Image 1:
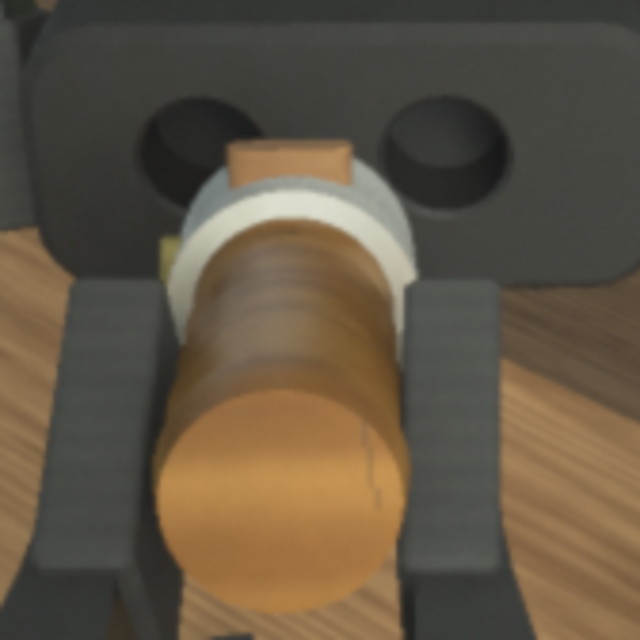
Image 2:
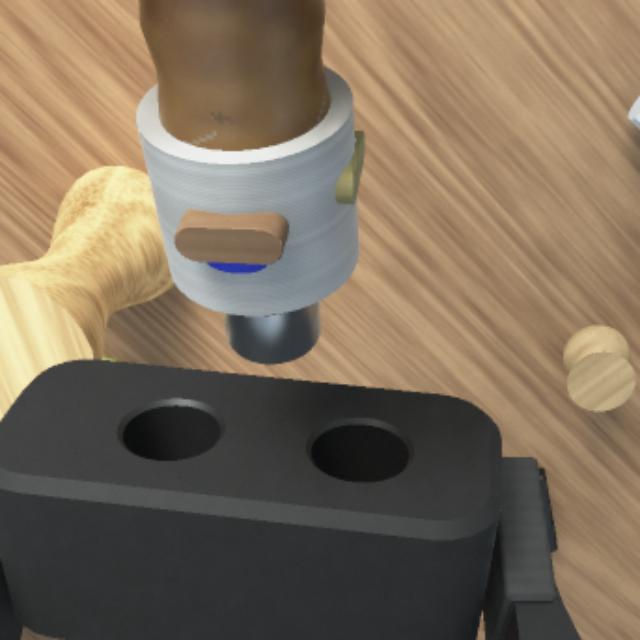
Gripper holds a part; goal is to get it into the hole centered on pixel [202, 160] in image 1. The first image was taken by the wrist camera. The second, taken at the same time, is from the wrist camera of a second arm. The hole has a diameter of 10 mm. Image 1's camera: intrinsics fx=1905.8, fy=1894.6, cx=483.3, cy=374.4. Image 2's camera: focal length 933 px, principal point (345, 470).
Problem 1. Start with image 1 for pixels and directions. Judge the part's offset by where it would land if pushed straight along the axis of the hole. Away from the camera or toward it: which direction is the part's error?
Toward the camera.
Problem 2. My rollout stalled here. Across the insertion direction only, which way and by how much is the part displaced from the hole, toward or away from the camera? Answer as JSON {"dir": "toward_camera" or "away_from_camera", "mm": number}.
{"dir": "toward_camera", "mm": 2.5}
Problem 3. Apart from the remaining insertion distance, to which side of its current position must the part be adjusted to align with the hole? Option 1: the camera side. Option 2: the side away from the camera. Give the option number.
2
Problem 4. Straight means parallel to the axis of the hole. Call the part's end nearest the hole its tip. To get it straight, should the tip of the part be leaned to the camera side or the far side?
Lean it 12° to the camera side.
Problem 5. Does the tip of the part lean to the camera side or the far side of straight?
It leans to the far side, by 12°.
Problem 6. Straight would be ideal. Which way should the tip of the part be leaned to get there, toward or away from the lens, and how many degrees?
Toward the lens, 12°
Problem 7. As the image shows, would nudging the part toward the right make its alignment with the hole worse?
Yes
